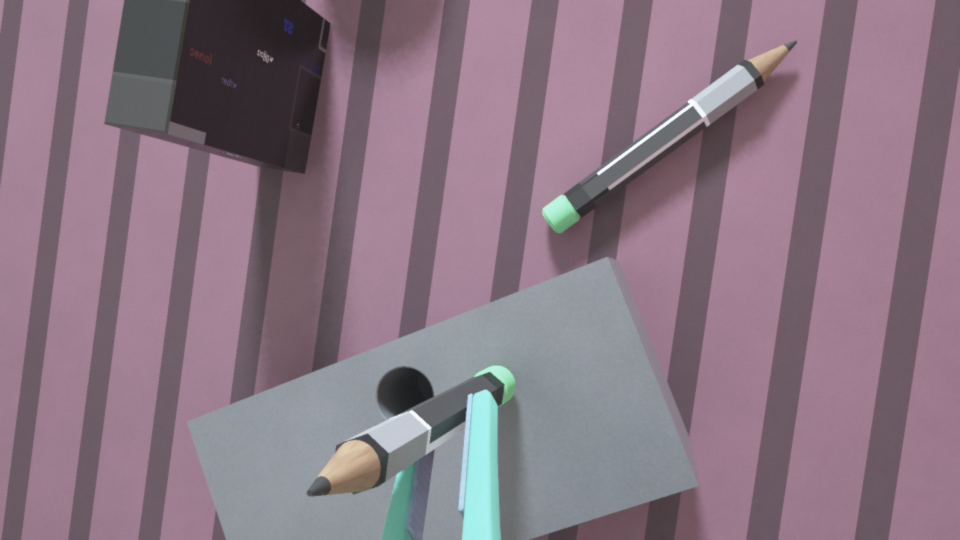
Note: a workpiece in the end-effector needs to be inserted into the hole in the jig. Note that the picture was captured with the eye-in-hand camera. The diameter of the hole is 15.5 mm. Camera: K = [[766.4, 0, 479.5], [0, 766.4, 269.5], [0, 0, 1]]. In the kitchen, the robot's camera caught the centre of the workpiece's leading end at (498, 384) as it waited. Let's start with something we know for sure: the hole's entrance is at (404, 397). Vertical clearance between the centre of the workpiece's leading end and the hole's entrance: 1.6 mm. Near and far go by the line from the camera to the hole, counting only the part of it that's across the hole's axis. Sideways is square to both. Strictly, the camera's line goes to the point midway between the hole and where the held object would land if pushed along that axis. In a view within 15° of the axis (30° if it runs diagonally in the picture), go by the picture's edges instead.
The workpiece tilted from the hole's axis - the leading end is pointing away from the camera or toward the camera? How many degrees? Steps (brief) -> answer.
Leading end at (498, 384)
50 mm back along its center line: (418, 430)
If it were straight, that would be at (442, 420)
The difference has a component of 26.2 px away from the camera
At about 5.1 px/mm, that's 26.2 / 5.1 = 5.1 mm
Its tail end leans asin(5.1 / 50) = 6° that way, so its leading end points toward the camera
Final answer: Toward, 6°
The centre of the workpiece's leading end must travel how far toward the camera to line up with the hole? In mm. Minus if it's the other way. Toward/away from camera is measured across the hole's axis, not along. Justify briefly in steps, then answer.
Leading end at (498, 384), hole at (404, 397)
Gap along the axis ≈ 1.6 mm
Pushed straight in, it lands at (499, 383)
Its miss has a component of 90.7 px toward the camera
Scale that way ≈ 3.77 px/mm
Offset = 90.7 / 3.77 = 24.1 mm
Final answer: -24.1
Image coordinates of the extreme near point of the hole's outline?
(429, 383)
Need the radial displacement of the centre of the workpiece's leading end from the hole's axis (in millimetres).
25.4 mm
